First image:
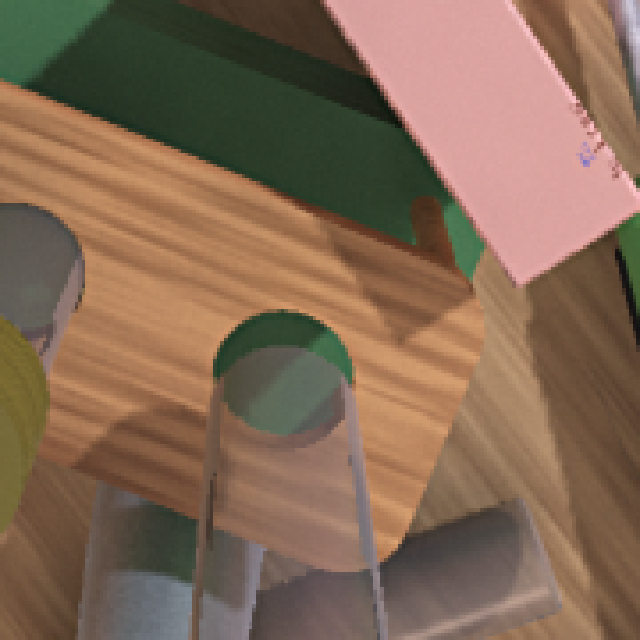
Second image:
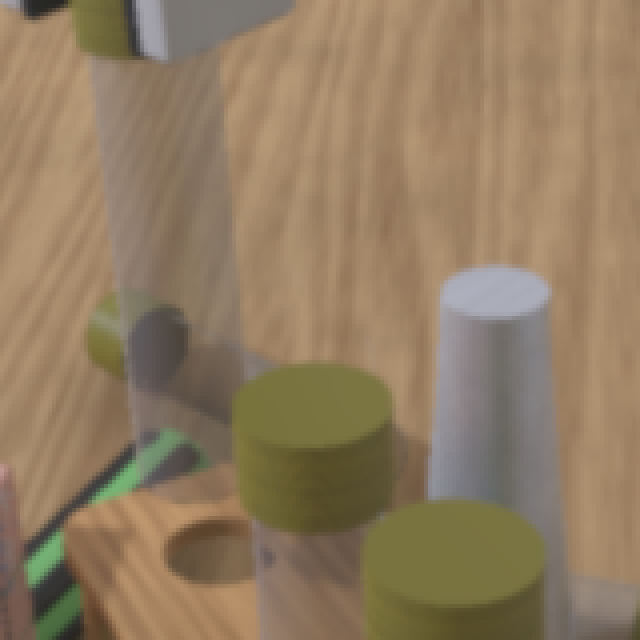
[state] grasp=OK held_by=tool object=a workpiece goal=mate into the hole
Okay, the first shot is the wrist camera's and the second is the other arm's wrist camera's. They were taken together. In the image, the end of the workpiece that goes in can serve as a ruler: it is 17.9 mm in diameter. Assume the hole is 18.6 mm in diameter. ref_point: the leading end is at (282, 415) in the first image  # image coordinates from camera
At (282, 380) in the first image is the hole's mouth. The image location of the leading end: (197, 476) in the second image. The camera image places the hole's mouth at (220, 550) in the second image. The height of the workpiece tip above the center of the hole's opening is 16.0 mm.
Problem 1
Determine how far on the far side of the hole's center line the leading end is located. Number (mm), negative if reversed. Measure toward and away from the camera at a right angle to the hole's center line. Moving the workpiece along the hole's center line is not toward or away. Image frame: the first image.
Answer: -3.3
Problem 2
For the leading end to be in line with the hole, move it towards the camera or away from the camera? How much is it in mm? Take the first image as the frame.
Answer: Away, 3.3 mm
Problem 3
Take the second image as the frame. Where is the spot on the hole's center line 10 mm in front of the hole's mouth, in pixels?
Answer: (216, 499)
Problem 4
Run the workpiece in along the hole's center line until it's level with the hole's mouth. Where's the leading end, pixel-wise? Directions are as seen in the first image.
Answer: (284, 355)
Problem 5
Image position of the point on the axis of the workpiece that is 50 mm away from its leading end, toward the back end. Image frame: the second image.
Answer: (167, 182)
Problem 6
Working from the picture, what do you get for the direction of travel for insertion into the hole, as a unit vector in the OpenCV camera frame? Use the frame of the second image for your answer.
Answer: [0.10, 0.86, 0.50]
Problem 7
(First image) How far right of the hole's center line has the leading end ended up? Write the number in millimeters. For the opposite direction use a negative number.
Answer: 0.1
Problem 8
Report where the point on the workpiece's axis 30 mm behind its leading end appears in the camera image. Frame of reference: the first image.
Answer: (286, 567)
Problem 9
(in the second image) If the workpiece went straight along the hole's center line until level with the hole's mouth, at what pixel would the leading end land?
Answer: (204, 559)
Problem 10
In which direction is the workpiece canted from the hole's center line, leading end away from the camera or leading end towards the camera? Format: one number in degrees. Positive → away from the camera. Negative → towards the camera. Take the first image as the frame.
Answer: 0
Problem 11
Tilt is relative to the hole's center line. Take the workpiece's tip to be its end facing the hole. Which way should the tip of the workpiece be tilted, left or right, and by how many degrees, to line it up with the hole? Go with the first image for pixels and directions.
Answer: Right, 2 degrees
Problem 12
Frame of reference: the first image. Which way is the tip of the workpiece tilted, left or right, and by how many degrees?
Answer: Left, 2 degrees
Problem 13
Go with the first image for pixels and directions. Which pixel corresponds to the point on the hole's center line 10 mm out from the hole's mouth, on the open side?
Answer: (281, 418)
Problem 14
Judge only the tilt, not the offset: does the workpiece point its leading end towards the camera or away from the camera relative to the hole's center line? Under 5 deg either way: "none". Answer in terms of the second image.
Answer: none
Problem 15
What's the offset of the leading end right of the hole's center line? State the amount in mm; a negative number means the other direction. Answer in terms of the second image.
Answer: -2.6
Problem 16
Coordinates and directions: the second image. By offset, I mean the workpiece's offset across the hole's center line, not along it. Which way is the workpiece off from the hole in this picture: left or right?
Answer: left
